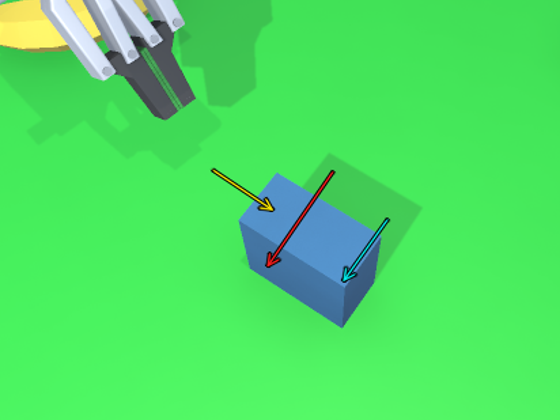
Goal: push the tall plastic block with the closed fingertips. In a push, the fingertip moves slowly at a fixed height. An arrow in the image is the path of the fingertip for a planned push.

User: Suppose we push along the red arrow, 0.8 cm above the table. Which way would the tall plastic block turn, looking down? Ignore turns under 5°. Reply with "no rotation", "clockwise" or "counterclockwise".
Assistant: counterclockwise
